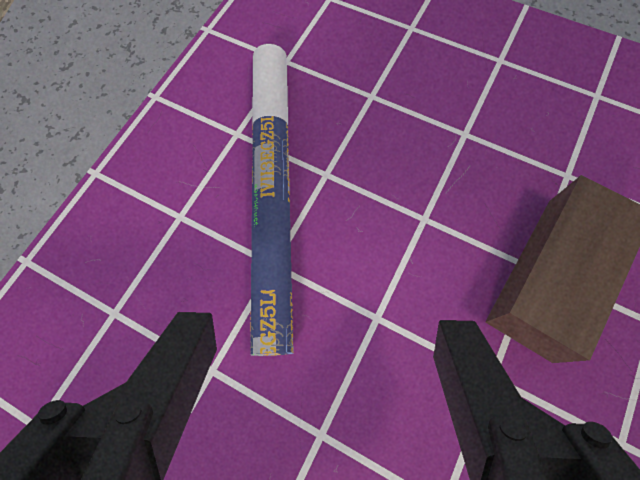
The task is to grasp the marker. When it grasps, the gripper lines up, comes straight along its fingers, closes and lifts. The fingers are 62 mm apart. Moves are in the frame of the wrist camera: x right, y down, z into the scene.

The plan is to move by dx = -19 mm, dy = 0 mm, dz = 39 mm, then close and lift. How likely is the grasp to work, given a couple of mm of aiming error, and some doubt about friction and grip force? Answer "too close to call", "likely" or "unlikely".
likely

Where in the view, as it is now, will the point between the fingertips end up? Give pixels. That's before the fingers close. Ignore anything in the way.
[271, 311]

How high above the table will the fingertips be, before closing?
12 mm
